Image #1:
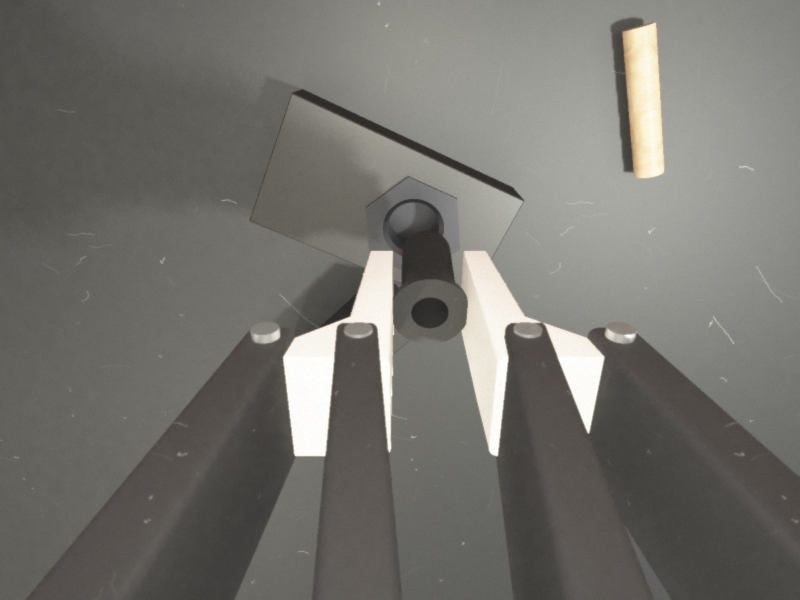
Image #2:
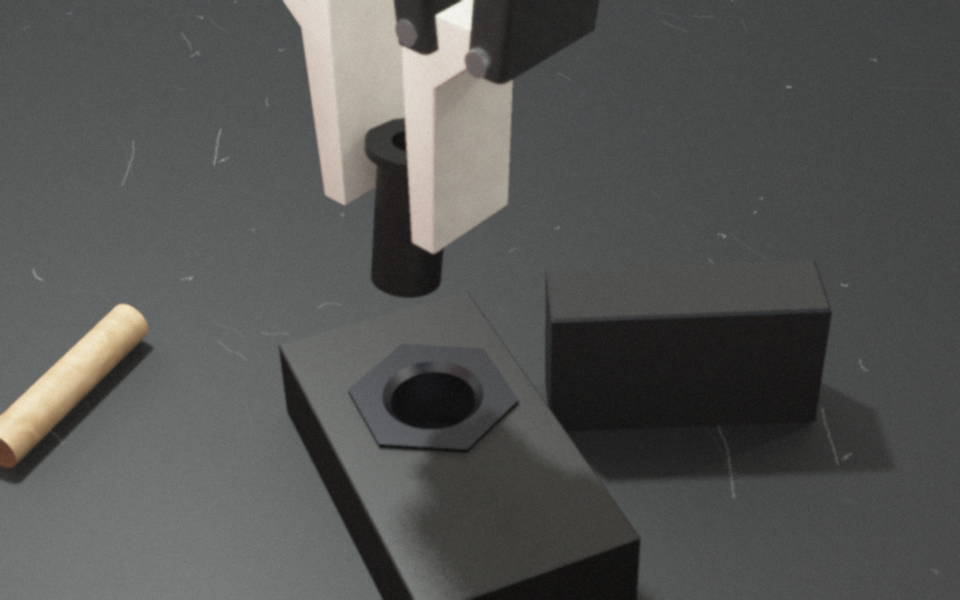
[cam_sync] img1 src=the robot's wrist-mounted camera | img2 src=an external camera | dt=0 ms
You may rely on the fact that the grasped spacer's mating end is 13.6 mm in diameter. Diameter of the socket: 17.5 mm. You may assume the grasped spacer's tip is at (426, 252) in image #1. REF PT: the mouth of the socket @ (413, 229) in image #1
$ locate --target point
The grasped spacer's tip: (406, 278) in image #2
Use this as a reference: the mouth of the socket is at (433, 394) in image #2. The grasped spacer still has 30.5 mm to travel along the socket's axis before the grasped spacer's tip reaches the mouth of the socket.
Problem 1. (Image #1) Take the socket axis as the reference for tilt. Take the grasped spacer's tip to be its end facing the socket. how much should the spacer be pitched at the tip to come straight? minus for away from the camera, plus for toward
-8°

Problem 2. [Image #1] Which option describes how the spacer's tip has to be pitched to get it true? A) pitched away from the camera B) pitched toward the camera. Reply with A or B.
A

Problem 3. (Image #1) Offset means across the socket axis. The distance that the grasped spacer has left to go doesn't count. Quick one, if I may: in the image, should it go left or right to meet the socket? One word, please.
left

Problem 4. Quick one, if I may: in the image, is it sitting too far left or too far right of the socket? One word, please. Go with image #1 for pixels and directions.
right

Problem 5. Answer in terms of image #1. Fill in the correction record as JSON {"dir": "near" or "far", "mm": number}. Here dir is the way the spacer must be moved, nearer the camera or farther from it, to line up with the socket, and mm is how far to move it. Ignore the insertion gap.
{"dir": "far", "mm": 2.5}
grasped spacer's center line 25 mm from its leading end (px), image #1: (429, 301)
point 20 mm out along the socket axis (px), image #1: (415, 249)
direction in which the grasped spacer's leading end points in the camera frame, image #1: [0.01, -0.55, 0.84]
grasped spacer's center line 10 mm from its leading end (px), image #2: (408, 234)
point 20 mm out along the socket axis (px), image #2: (429, 319)
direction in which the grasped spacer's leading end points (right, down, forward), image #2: [-0.08, 0.83, 0.55]
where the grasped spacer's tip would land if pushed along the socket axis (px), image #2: (413, 395)
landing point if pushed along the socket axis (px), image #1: (421, 220)

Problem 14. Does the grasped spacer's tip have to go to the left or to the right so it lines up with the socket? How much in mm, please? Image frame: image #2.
right, 4.0 mm

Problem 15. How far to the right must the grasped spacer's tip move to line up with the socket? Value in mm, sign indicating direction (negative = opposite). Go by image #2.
4.0
